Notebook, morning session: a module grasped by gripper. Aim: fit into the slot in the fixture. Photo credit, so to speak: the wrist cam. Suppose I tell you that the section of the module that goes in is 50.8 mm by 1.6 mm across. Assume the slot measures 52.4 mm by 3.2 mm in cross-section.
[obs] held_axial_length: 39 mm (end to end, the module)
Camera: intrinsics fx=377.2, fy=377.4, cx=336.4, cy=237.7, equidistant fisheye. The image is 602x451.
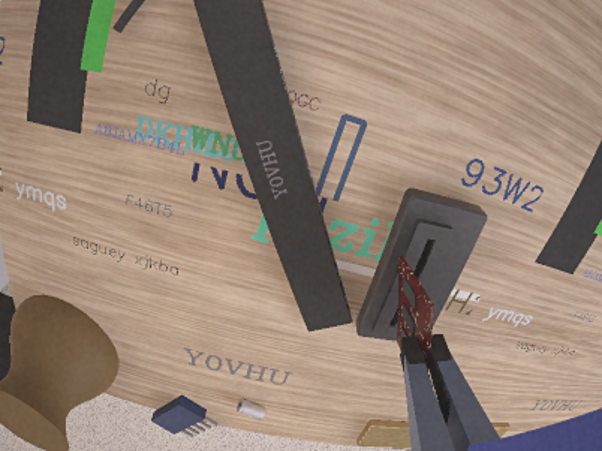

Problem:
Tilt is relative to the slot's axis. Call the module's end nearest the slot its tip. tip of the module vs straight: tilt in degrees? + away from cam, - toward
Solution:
+2°

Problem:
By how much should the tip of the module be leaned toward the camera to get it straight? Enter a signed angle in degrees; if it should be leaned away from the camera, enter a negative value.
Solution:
2°

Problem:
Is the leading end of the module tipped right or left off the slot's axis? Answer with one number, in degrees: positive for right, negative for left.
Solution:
-7

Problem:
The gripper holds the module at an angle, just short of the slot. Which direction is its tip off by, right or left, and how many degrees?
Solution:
Left, 7 degrees

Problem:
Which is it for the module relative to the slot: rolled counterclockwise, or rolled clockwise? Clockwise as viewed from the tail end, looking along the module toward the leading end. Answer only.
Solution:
counterclockwise

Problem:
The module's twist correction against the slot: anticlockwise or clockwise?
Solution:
The twist correction is clockwise.

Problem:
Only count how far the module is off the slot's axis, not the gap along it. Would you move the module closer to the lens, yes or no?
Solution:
Yes

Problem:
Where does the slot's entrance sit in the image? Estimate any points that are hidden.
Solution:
[410, 286]

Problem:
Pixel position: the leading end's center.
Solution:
[399, 302]

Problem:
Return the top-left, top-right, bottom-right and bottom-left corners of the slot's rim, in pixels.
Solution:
[428, 239], [434, 241], [395, 327], [389, 326]

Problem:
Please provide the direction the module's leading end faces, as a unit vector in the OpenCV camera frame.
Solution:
[-0.16, -0.43, 0.89]

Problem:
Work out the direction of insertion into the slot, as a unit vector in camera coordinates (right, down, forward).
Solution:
[-0.06, -0.50, 0.86]

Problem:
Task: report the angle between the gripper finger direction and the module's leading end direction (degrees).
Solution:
10 degrees

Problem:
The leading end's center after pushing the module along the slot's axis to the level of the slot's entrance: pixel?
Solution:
[398, 297]

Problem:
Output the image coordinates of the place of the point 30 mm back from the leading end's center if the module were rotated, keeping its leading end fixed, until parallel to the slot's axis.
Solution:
[412, 347]
